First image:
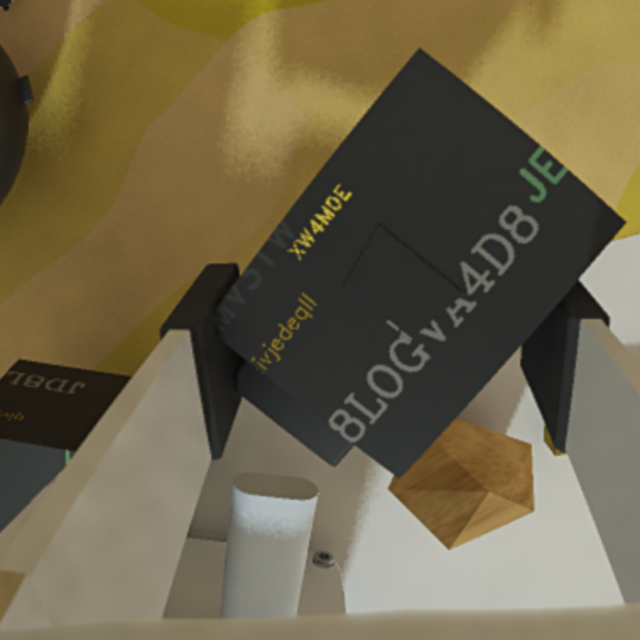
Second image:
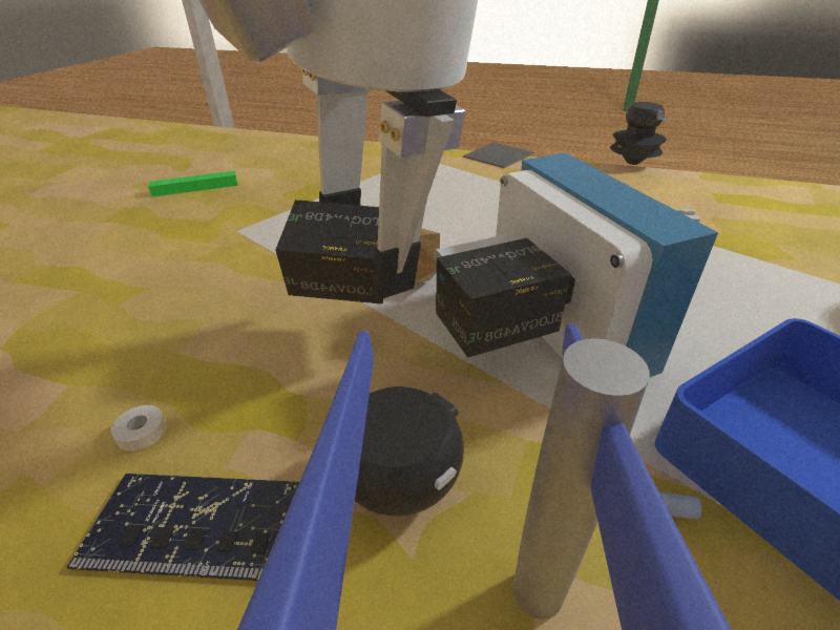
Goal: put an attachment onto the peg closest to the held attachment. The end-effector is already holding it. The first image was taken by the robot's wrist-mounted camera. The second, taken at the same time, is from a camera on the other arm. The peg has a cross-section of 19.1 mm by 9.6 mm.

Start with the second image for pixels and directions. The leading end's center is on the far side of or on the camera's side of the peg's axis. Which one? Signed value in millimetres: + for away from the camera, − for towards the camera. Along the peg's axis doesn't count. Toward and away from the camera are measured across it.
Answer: -4.0
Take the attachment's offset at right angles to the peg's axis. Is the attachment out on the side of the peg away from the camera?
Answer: No
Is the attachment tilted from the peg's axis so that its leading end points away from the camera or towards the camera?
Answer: towards
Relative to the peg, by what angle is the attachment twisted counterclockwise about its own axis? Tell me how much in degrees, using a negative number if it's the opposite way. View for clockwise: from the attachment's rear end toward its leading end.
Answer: -15
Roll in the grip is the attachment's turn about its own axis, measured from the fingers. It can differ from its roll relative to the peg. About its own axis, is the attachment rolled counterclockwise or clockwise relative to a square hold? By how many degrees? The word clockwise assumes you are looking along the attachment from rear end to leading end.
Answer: 7° clockwise
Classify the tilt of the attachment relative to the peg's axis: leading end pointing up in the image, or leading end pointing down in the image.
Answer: down
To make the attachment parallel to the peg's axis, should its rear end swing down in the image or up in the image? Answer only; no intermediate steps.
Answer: down
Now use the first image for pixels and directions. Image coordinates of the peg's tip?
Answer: [275, 486]
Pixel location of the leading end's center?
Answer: [289, 411]
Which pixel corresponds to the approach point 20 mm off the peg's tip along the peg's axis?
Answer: [288, 405]
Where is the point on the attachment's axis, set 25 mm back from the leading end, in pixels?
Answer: [367, 315]
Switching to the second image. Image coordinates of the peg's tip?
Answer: [440, 261]
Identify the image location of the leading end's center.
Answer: [405, 258]
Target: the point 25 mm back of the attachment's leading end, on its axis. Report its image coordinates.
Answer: [362, 254]
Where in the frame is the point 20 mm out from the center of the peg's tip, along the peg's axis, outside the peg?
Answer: [409, 267]
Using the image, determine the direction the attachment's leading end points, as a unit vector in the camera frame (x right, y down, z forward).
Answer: [0.99, 0.09, -0.04]
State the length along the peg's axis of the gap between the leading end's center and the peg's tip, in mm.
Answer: 22.1
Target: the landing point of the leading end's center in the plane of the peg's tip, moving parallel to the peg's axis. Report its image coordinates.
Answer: [440, 250]
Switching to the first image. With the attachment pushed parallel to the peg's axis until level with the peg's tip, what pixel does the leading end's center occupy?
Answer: [275, 504]
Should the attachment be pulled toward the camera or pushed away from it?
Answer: pushed
